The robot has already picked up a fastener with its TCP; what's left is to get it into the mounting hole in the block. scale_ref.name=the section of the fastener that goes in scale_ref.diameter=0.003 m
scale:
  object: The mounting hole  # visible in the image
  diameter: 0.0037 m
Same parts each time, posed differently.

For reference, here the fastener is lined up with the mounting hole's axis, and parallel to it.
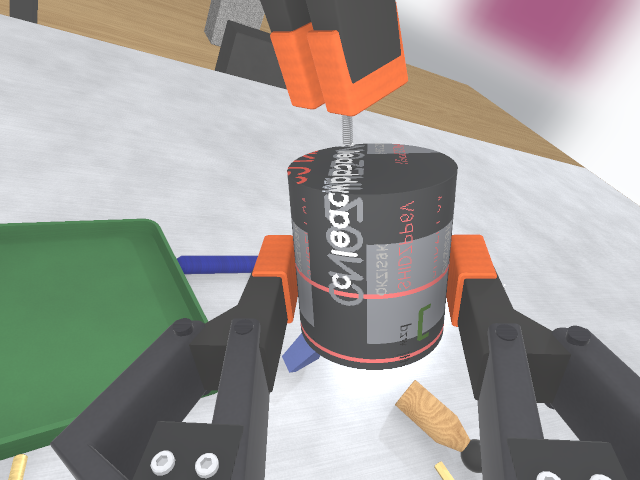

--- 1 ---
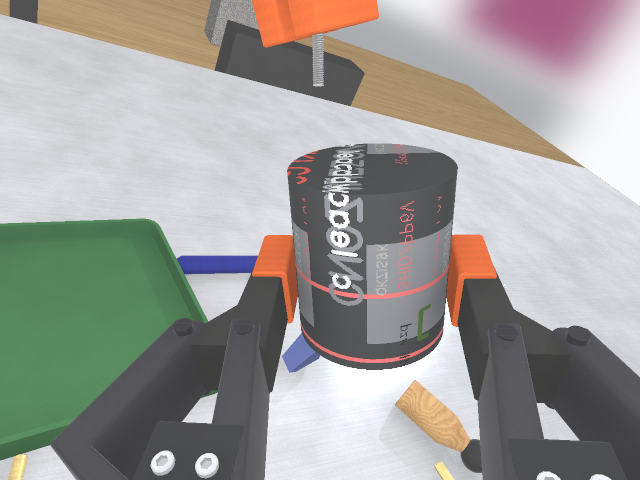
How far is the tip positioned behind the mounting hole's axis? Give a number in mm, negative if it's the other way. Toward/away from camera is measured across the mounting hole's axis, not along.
+3

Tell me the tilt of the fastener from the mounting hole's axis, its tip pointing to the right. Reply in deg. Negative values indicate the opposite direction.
-2

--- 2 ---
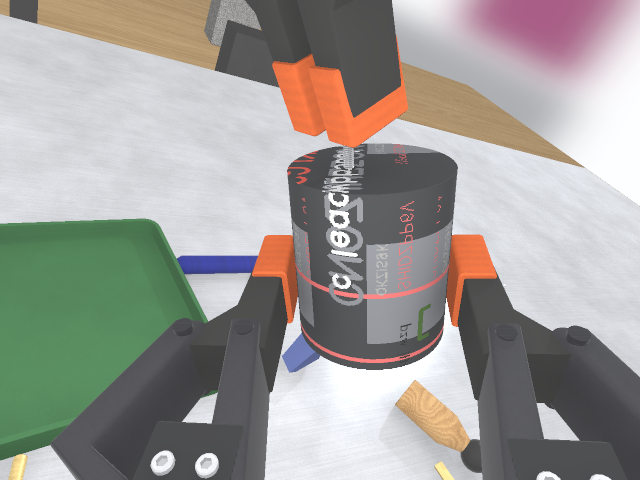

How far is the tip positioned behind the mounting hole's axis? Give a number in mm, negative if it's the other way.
0

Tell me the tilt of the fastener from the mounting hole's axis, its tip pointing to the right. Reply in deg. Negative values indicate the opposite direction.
0

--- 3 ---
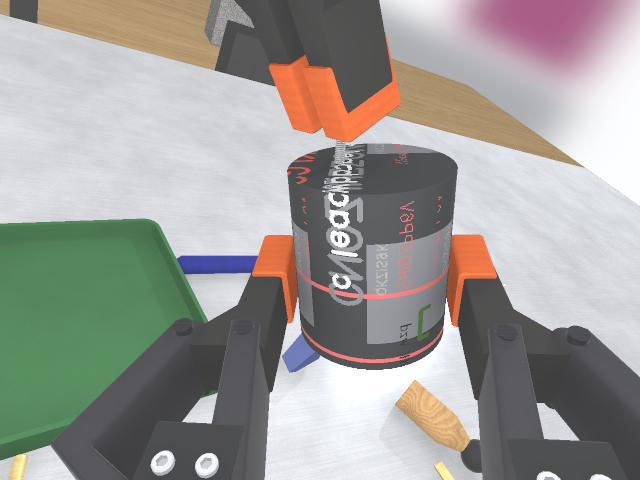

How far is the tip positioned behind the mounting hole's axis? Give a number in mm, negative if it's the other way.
+4

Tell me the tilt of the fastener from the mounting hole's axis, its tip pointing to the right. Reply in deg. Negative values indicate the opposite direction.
-6

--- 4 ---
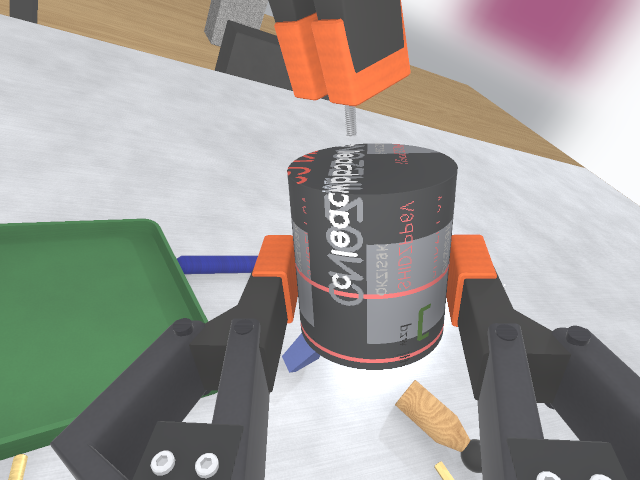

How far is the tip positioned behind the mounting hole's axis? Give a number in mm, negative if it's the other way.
+2

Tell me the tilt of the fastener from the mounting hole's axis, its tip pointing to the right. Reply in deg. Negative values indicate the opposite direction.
+2
